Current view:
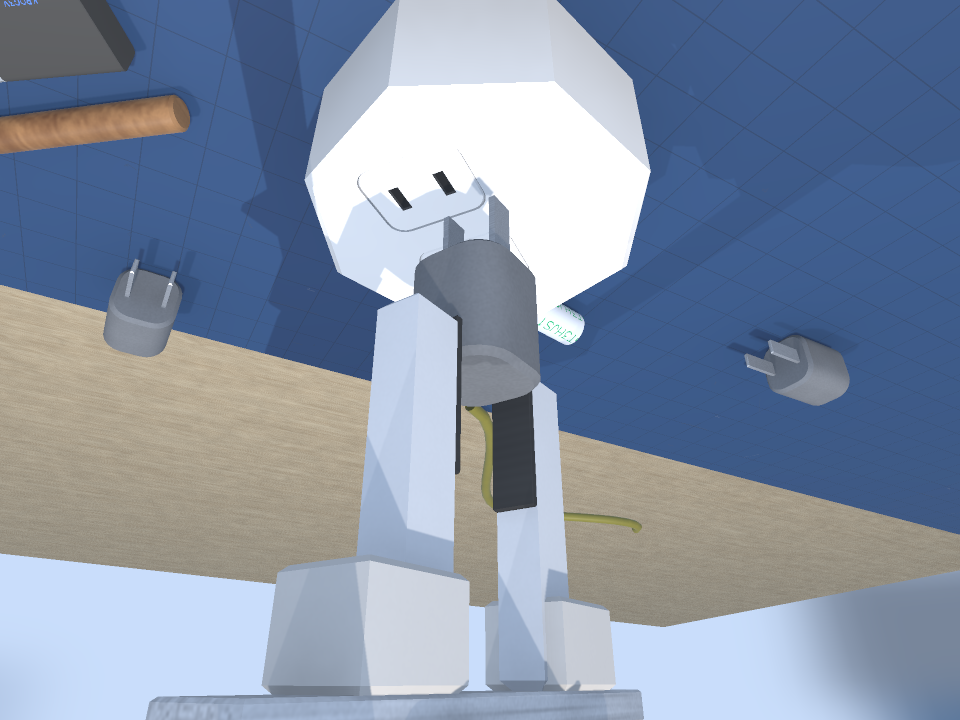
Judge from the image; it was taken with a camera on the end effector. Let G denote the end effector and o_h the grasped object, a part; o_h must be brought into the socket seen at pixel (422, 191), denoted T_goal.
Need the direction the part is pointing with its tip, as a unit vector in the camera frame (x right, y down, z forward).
[0.00, -0.89, 0.46]

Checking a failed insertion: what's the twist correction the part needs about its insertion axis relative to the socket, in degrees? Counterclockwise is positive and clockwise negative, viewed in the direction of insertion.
-9°

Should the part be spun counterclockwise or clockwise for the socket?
Clockwise

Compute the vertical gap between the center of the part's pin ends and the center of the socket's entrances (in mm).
12.1

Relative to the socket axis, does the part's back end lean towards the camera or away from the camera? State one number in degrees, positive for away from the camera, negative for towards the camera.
+4

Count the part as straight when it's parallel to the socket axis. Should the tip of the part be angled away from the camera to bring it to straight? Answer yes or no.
yes

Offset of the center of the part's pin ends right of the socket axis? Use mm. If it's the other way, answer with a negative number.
+13.4

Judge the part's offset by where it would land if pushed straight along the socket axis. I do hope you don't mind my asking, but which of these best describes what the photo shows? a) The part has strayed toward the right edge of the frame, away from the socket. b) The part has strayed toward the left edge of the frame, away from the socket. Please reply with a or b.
a

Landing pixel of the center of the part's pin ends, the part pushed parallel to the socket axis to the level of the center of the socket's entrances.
[476, 177]

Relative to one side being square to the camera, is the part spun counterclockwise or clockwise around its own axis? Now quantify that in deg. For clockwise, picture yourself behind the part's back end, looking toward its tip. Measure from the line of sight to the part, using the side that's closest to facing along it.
34° counterclockwise

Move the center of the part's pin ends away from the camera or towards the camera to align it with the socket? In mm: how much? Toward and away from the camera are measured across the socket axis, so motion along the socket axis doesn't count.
5.7 mm away

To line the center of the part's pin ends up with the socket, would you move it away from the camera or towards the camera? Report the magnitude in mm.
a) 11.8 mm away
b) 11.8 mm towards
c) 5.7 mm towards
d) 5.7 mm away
d

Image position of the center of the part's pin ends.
[476, 213]

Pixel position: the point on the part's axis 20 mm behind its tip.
[475, 283]

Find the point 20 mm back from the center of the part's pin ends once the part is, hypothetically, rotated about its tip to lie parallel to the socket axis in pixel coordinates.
[475, 279]

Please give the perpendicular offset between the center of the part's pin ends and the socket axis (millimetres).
14.5
